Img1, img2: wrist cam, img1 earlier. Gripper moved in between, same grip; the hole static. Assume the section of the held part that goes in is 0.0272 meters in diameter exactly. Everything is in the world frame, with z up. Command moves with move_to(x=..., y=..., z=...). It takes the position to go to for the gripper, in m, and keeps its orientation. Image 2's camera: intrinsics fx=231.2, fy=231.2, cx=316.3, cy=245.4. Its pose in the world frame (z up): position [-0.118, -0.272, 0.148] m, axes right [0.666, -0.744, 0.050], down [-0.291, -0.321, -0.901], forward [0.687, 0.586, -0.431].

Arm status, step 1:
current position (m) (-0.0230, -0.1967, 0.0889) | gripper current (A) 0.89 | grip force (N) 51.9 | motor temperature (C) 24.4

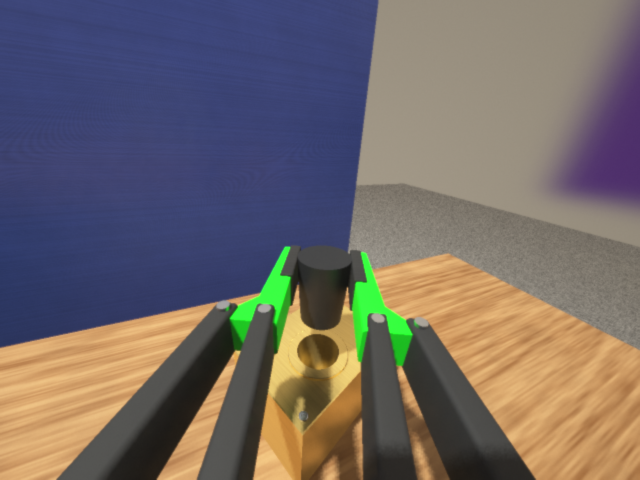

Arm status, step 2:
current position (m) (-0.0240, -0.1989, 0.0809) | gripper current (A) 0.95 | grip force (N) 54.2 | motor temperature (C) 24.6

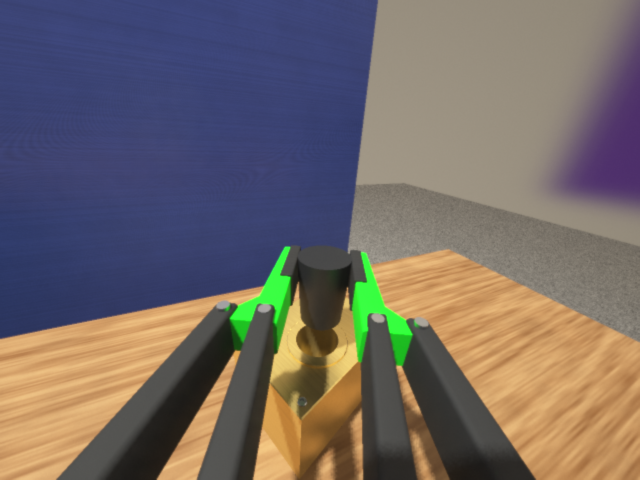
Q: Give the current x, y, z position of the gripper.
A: (-0.0240, -0.1989, 0.0809)
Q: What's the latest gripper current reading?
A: 0.95 A
